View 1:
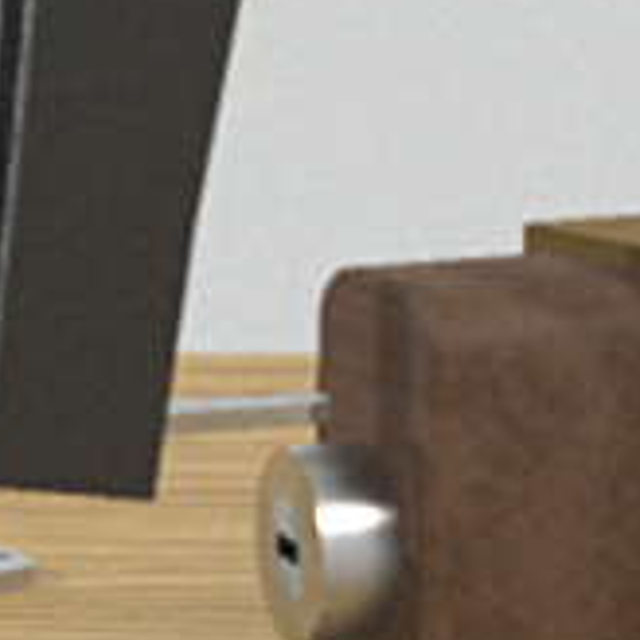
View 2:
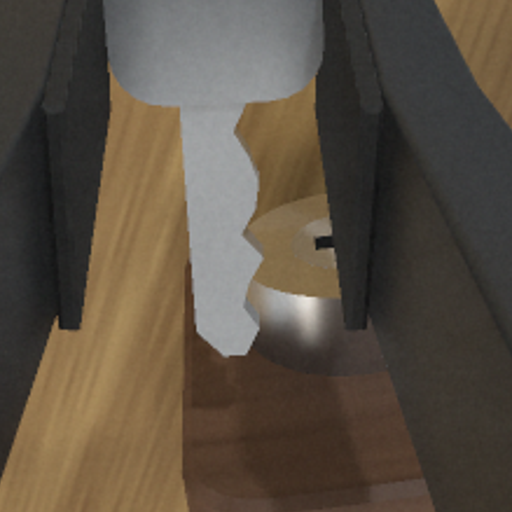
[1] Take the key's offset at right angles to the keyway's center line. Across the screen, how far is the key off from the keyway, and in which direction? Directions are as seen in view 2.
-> 13.2 mm to the left
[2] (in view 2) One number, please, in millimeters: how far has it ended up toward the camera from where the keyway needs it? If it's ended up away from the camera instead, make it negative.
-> +20.8 mm
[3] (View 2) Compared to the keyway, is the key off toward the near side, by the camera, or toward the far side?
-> Toward the near side, 20.8 mm.
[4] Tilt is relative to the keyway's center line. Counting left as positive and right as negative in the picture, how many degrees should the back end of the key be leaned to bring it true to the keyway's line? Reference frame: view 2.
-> 3.6°
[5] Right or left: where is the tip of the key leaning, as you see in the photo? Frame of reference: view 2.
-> left
